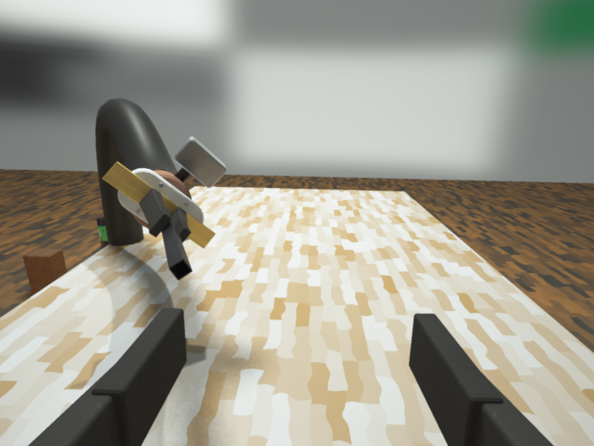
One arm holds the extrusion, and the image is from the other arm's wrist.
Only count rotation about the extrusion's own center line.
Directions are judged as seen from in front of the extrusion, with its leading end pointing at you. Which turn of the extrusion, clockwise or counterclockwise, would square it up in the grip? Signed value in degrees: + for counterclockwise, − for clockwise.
19.0
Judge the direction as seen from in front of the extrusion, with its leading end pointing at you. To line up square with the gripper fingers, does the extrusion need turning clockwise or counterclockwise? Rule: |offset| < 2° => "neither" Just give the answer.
Counterclockwise
